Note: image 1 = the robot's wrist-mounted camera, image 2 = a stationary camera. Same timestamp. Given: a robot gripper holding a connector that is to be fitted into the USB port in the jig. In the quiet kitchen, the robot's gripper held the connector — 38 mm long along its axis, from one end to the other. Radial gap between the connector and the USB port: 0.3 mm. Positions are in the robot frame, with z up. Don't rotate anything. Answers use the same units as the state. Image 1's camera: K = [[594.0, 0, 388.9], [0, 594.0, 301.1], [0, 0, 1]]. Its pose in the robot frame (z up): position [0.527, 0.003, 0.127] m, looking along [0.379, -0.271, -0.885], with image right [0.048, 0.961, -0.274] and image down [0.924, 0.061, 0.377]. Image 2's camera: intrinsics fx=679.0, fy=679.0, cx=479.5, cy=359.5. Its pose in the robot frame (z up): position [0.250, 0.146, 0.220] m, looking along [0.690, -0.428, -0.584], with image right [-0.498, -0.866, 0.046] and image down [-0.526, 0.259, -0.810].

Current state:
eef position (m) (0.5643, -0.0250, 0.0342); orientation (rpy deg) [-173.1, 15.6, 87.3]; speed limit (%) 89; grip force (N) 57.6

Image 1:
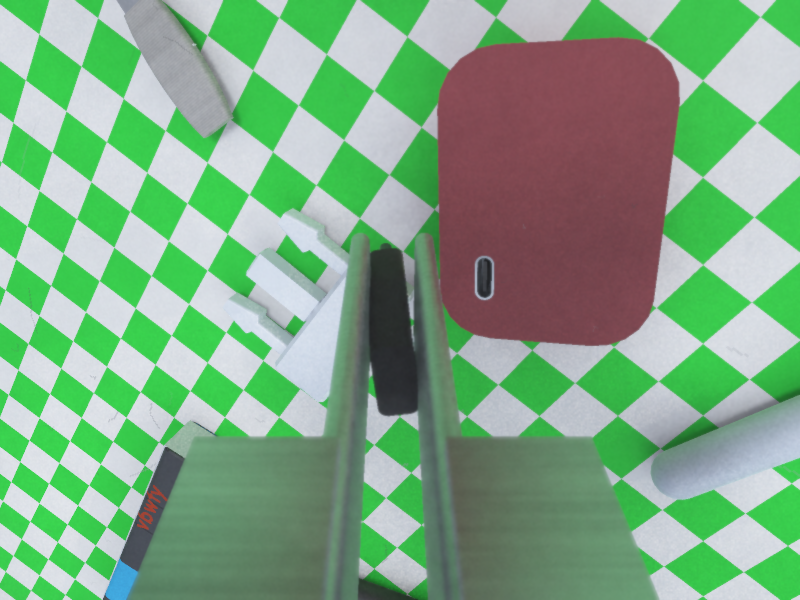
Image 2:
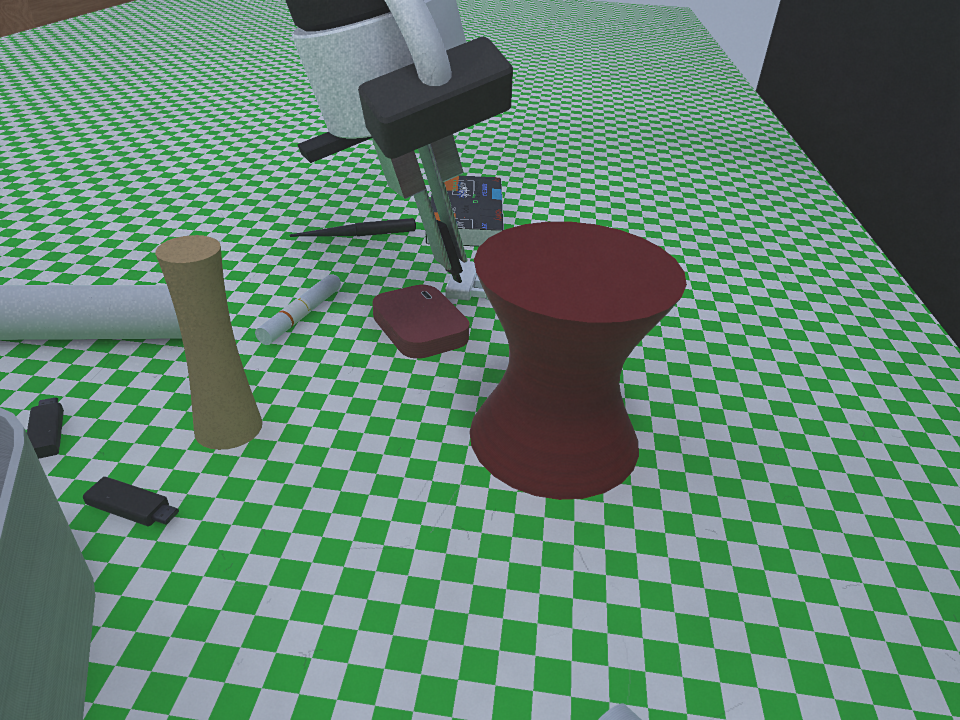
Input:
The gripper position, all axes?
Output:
(0.5643, -0.0250, 0.0342)

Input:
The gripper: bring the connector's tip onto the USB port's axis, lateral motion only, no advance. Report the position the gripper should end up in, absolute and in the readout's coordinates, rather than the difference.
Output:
(0.5700, -0.0067, 0.0342)
